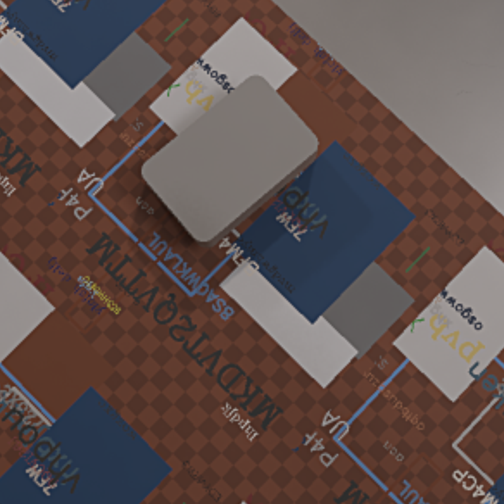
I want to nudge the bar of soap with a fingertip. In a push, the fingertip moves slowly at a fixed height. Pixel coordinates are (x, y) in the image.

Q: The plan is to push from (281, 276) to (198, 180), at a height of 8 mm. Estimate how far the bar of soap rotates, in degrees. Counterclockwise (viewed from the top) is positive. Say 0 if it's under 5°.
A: -33
